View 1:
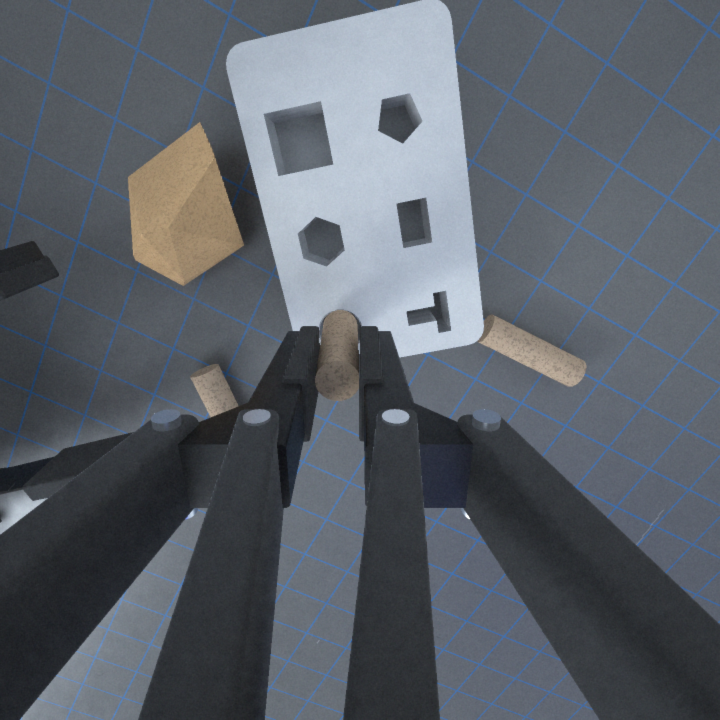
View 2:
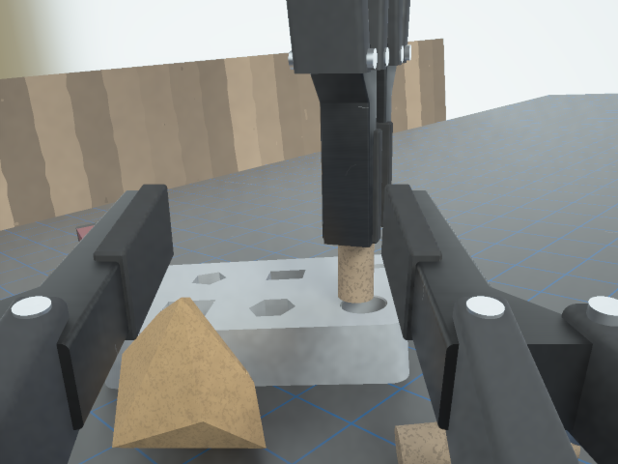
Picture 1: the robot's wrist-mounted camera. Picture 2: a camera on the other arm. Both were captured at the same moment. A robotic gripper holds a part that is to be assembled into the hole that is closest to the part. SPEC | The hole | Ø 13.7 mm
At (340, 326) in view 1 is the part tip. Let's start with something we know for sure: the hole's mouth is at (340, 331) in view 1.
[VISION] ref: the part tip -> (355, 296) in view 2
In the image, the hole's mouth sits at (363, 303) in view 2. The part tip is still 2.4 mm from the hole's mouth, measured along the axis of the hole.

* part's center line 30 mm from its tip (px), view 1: (338, 366)
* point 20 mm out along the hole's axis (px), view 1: (337, 350)
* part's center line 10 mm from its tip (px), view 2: (356, 265)
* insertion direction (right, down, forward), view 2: [0.10, 0.96, 0.27]
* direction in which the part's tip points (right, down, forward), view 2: [0.01, 0.96, 0.28]
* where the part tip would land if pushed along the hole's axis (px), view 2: (356, 303)
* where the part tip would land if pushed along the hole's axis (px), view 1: (340, 324)
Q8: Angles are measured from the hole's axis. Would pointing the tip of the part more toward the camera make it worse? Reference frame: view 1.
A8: Yes
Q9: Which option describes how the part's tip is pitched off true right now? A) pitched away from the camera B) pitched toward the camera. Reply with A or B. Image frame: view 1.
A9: B
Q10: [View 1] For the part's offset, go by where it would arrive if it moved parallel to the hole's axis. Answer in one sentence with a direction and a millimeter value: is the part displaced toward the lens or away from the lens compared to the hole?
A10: It is displaced 2 mm toward the lens.
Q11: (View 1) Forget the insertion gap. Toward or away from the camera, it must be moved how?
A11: Away from the camera
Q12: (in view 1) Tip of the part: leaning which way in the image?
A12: Left
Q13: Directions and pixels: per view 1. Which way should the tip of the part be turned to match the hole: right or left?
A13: Right
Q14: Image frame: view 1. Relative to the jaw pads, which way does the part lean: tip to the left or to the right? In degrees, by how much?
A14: left, 1°
